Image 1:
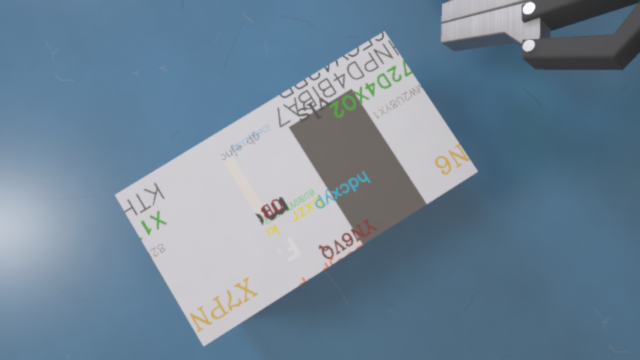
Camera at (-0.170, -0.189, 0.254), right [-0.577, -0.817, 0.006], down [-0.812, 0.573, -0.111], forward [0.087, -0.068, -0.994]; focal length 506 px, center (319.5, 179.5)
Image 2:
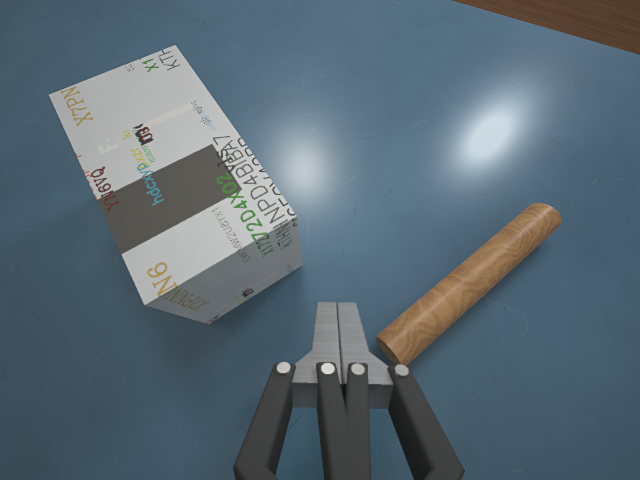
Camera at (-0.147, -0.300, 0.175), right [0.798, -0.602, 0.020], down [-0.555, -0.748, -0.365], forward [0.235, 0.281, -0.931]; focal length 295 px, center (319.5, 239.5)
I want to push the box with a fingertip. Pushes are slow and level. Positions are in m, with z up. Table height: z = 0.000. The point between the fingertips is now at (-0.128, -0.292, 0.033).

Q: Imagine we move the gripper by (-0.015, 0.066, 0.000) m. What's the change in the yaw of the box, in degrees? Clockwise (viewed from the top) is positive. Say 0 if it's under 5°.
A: 0

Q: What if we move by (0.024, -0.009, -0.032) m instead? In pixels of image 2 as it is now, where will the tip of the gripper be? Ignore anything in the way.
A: (374, 308)

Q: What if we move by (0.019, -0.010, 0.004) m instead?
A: (382, 305)

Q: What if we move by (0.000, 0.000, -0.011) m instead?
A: (334, 316)

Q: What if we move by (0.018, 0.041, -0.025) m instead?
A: (313, 245)
